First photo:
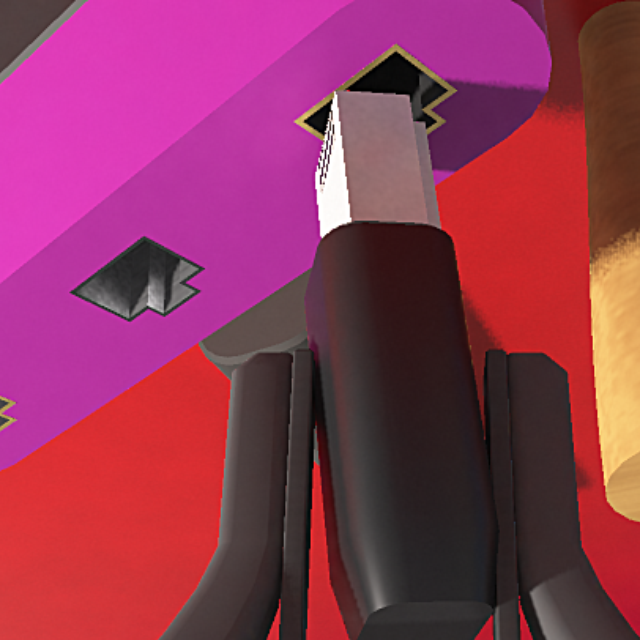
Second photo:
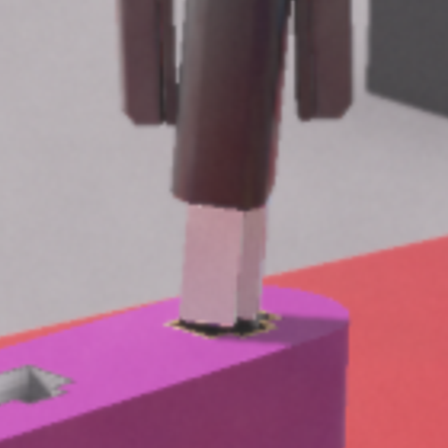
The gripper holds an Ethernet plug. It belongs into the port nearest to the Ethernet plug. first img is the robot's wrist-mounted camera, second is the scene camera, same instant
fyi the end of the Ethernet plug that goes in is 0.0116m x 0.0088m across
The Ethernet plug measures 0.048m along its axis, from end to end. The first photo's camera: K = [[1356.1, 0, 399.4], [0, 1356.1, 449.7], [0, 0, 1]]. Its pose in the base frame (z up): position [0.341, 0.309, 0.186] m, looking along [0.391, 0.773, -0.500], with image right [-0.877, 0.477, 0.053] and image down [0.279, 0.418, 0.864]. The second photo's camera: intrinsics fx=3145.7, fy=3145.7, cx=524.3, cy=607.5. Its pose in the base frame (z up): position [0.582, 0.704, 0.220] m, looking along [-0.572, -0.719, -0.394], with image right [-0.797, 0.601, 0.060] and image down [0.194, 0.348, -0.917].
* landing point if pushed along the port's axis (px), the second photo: (212, 324)
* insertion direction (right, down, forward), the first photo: [-0.05, -0.86, 0.50]

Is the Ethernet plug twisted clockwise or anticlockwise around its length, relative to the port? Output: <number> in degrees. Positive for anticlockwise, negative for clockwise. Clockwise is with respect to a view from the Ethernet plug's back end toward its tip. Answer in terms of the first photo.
34.7

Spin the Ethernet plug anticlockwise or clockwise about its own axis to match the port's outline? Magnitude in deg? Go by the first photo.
34.7° clockwise
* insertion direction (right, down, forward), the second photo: [-0.06, 0.92, 0.39]
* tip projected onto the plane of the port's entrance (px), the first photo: (359, 118)
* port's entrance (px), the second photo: (223, 320)
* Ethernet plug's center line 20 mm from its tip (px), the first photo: (382, 317)
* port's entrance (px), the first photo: (374, 105)
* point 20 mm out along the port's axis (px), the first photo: (385, 281)
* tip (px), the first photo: (360, 135)
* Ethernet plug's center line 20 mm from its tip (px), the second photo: (226, 151)
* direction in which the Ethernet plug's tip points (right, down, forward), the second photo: [-0.12, 0.90, 0.42]
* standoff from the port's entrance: 2 mm

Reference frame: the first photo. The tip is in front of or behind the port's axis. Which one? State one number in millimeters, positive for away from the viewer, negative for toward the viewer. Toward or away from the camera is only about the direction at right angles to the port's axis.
2
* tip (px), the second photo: (212, 308)
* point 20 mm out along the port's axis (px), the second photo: (227, 162)

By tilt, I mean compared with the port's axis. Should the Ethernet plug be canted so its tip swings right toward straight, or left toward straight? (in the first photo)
Right

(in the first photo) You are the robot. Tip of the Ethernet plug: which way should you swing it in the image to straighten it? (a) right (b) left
a

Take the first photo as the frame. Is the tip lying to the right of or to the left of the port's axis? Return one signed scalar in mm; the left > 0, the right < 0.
1

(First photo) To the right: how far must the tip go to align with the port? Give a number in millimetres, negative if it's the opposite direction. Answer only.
1

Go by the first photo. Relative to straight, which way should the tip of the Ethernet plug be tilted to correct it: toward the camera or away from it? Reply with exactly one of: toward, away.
away

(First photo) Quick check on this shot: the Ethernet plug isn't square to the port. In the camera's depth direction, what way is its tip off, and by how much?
Toward the camera, 2.0°

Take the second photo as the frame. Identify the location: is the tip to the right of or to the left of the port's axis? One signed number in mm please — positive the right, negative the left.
-1

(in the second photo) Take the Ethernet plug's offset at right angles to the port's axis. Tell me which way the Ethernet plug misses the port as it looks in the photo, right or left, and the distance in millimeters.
Left, 1 millimeter
